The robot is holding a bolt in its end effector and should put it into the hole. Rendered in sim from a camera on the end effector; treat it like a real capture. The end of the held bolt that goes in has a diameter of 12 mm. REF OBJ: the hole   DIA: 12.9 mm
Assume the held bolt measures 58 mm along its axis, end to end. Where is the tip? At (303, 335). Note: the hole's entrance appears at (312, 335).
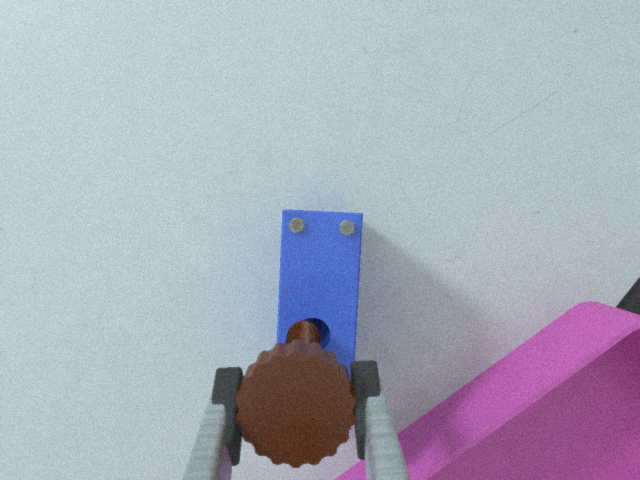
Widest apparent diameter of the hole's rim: 35 px
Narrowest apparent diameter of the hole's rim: 35 px
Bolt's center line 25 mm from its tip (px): (300, 360)
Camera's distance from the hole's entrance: 17.5 cm
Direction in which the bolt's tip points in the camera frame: [0.00, -0.11, 0.99]
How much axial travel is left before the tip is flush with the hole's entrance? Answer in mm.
Hard to tell when looking along the axis: probably 0 to 14 mm. A look from the side would settle it.
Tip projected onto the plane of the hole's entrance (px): (303, 334)
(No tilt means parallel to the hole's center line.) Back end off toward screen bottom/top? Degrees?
Toward screen bottom, 2°
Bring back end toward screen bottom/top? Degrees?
Toward screen top, 2°
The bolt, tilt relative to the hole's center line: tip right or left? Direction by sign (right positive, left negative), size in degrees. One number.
1
